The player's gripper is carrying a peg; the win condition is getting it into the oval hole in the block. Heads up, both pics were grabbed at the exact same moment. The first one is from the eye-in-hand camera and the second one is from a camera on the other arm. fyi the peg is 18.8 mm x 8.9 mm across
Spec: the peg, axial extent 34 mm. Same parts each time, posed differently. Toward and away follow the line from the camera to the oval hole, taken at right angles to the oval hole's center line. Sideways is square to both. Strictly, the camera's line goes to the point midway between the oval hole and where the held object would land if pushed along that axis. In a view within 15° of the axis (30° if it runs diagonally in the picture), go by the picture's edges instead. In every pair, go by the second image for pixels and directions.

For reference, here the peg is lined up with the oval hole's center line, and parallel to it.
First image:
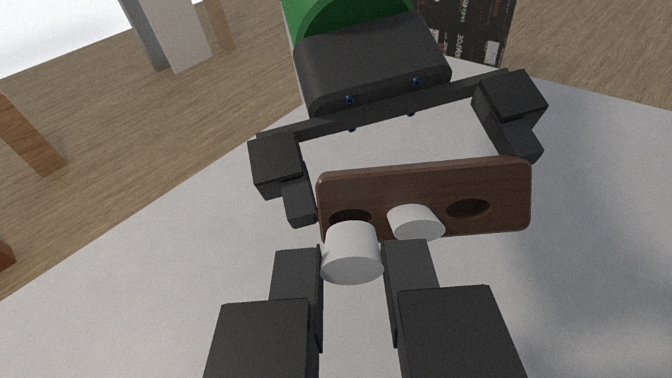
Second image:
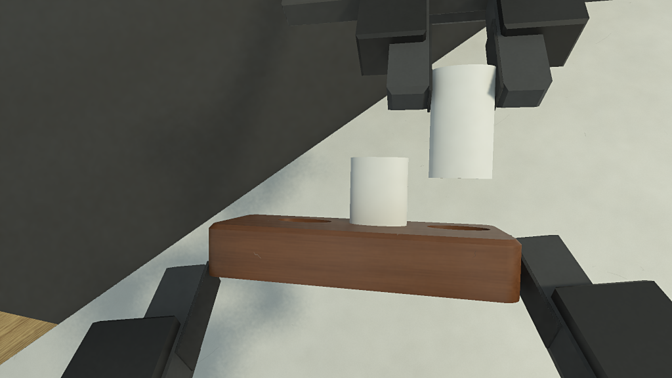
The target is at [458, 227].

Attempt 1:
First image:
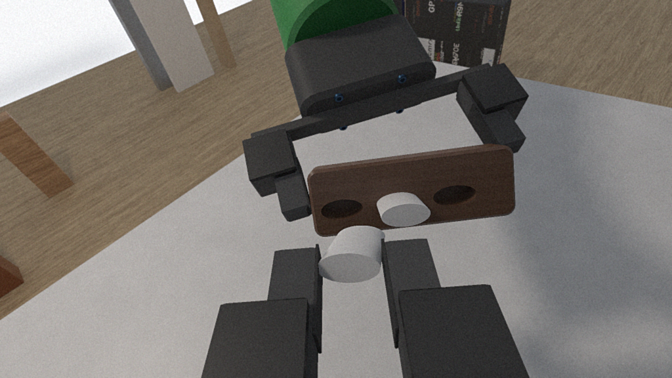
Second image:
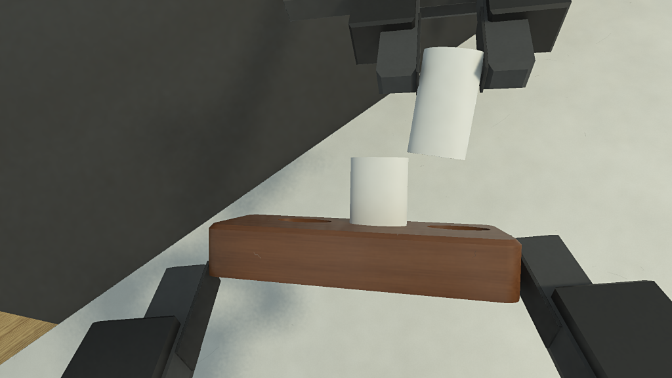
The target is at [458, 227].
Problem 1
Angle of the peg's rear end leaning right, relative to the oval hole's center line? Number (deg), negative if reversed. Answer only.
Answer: 8
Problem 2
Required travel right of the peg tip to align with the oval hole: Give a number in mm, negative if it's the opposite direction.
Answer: 7.6
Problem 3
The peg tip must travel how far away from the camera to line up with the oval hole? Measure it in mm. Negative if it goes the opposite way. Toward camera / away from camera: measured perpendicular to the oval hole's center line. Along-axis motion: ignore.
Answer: -5.3
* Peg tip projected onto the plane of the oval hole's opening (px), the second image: [433, 224]

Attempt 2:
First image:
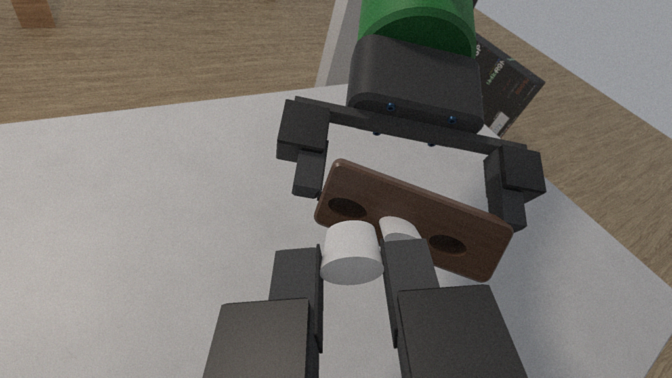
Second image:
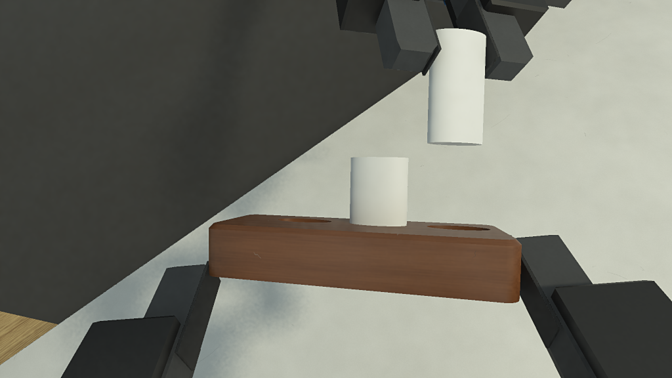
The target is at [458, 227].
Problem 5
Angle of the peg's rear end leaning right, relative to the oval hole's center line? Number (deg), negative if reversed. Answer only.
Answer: 0
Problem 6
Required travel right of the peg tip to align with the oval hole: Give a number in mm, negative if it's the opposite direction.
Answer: 1.7
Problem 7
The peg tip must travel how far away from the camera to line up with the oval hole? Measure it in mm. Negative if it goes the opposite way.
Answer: -0.8
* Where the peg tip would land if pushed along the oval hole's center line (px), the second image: [452, 227]

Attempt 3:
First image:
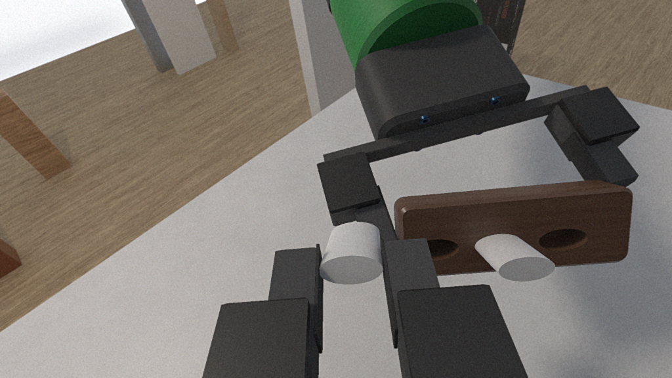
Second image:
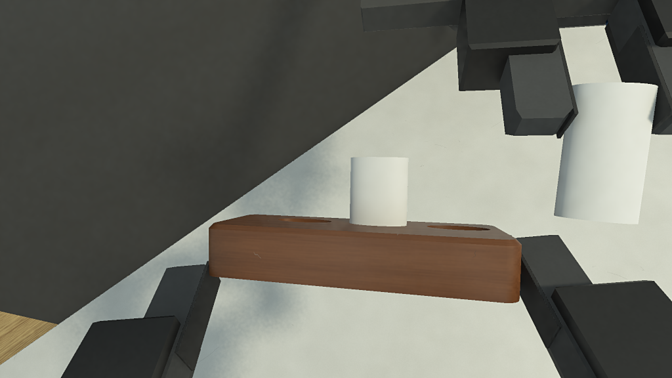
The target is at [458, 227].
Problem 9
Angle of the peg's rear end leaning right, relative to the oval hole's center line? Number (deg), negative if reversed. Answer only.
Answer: 4
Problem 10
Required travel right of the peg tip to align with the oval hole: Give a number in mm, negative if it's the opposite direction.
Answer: -33.9
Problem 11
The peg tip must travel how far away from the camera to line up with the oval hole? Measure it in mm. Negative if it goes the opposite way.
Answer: 2.6
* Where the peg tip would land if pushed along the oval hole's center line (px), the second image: [593, 240]

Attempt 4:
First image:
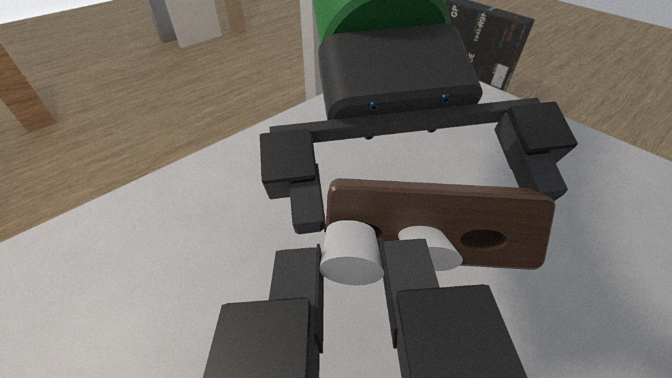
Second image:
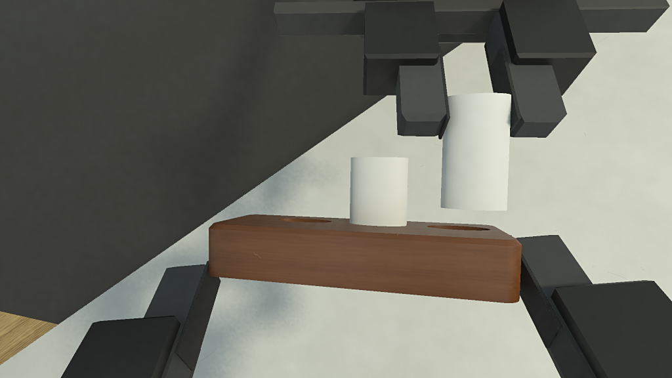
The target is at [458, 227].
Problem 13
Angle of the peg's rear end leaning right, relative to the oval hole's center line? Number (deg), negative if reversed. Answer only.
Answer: 0
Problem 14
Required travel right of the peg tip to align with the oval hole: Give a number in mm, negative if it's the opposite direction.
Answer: -4.1
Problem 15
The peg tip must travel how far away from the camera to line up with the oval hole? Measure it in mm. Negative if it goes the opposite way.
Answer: 2.2
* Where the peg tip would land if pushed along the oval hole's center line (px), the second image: [472, 229]
